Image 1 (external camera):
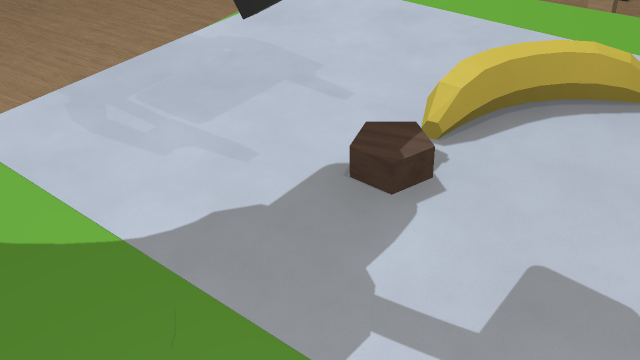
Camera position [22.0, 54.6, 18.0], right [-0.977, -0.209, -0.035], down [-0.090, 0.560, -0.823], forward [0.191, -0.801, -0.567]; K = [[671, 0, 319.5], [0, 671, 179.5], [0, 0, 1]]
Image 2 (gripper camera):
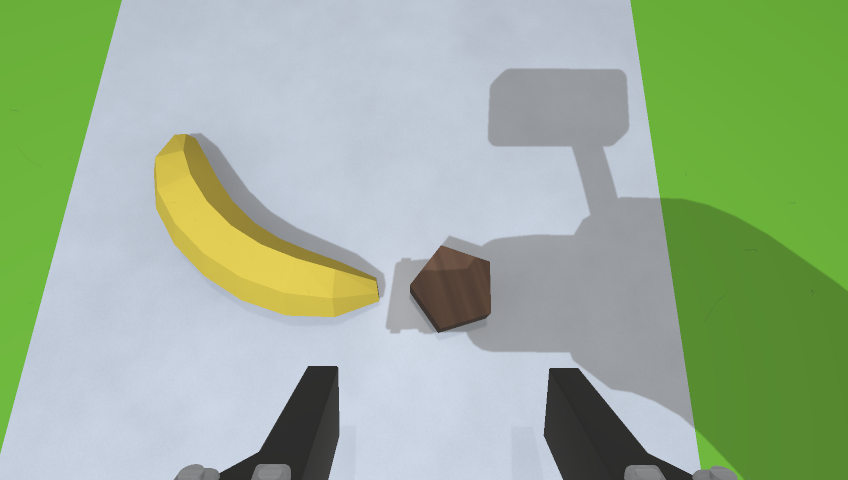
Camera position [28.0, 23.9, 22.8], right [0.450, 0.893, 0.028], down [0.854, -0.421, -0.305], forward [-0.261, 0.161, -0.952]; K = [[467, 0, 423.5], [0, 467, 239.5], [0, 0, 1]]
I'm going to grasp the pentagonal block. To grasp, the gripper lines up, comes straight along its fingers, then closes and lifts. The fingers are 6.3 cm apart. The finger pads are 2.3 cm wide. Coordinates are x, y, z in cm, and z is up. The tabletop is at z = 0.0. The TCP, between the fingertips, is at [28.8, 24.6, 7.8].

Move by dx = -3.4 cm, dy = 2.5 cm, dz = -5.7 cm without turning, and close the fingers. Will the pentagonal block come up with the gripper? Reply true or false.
false

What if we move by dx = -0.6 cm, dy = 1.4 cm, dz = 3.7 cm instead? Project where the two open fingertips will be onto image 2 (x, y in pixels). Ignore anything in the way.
[359, 353] and [625, 355]

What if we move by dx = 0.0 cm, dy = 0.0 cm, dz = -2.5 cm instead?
[349, 399] and [526, 401]
